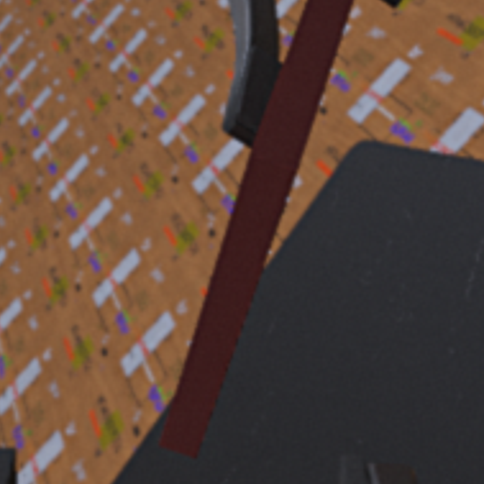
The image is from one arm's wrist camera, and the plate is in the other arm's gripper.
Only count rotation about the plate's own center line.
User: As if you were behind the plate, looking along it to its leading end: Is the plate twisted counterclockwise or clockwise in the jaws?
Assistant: clockwise
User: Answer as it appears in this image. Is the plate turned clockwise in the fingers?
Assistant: no
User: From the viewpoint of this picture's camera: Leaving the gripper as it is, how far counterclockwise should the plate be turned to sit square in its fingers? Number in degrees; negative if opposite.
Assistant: -21
